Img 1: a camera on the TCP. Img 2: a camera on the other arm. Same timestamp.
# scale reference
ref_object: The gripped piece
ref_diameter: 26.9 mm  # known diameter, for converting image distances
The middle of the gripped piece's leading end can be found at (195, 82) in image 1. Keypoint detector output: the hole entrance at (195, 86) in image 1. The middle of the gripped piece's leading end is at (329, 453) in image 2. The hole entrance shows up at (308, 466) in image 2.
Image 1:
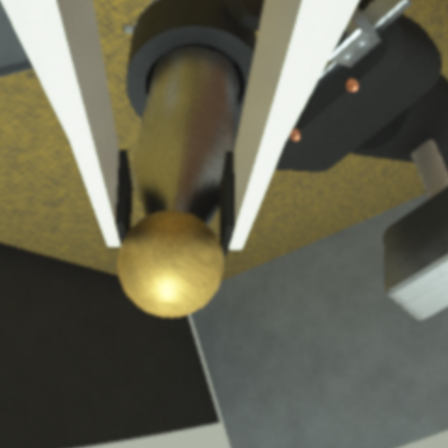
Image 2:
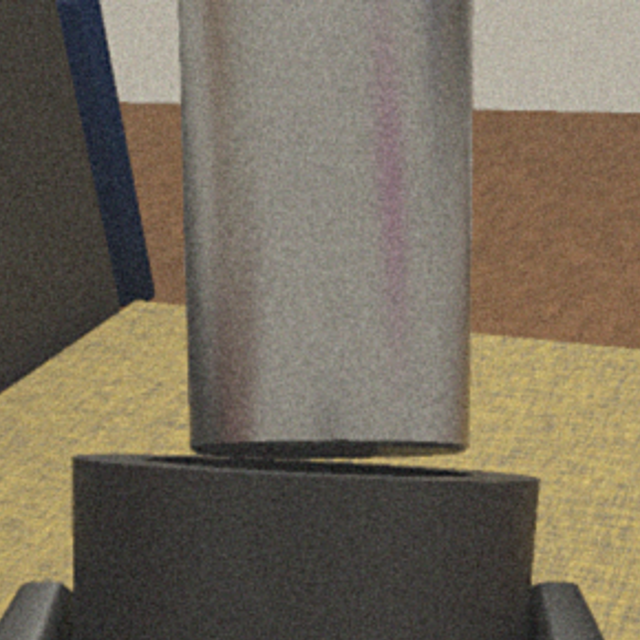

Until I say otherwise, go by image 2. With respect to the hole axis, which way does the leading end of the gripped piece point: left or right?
right

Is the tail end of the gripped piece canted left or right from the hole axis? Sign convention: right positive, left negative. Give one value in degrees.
-3.0

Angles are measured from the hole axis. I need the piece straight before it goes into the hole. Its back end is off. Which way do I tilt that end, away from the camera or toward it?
Toward the camera.

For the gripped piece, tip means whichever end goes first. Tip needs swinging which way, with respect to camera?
Away from the camera.

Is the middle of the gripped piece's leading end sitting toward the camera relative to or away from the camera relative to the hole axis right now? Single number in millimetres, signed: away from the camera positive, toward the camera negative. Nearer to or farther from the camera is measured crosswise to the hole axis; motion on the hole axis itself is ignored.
1
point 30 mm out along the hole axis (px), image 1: (196, 146)
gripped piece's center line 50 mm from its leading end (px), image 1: (180, 192)
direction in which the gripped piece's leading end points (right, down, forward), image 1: [0.13, -0.76, 0.64]
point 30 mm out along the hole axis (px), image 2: (322, 128)
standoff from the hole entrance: 1 mm
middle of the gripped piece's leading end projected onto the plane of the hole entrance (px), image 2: (329, 466)
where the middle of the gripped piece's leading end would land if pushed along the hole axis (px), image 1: (195, 80)
